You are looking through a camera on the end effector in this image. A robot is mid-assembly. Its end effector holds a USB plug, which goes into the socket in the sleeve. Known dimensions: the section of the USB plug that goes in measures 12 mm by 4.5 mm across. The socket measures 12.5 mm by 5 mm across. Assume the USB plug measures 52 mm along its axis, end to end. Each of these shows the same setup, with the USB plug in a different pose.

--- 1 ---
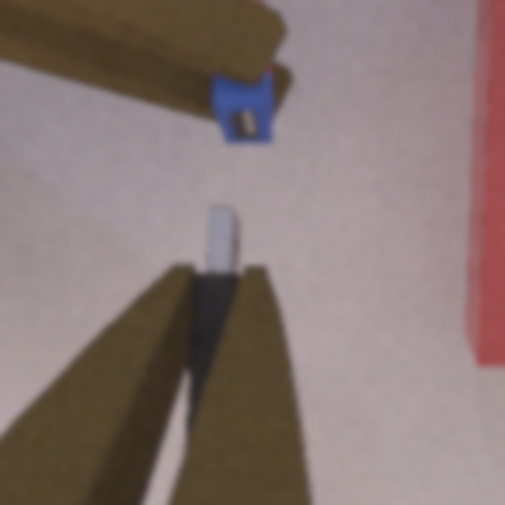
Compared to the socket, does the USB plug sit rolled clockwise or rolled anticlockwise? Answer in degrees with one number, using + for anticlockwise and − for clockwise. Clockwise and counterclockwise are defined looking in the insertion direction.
0

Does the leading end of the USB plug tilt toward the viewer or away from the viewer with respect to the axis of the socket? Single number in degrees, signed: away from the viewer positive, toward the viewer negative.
-5

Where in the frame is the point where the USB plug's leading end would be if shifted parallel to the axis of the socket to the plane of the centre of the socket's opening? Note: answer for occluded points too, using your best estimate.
(226, 130)

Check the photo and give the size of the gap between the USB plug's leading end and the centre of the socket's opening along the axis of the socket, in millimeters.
17.3 mm

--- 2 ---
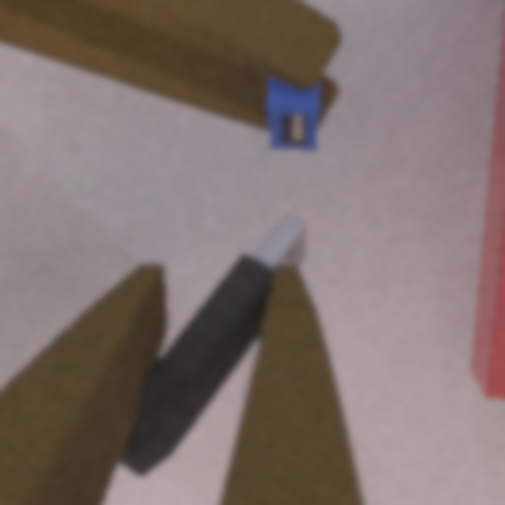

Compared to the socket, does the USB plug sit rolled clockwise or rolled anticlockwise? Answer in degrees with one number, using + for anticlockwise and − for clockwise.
3

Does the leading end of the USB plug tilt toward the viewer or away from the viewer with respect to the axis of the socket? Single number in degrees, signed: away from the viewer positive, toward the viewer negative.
8

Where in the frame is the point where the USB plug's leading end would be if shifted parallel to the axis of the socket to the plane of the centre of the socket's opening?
(301, 135)

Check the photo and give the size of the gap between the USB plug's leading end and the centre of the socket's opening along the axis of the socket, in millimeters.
21.1 mm
